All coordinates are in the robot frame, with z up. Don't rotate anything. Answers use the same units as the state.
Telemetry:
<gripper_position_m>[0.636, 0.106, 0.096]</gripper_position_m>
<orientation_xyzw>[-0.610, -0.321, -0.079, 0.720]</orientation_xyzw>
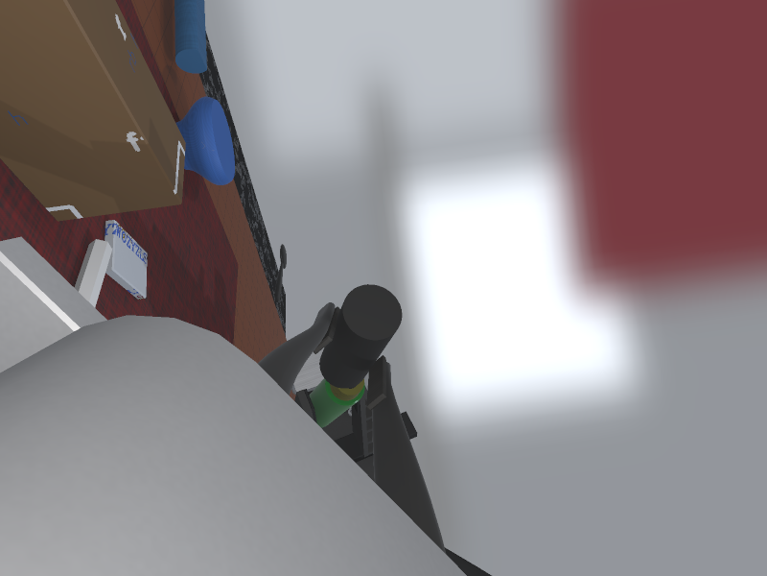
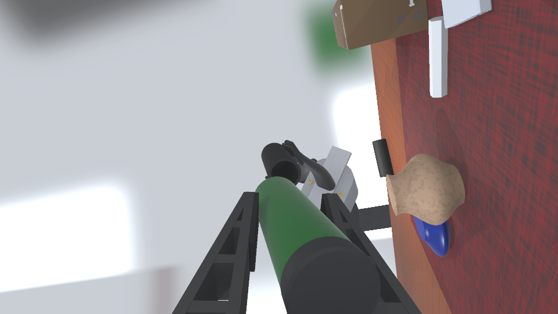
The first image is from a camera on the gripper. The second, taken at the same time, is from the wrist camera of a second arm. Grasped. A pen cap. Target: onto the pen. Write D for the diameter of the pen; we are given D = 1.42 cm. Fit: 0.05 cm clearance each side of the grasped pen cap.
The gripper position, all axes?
[0.636, 0.106, 0.096]
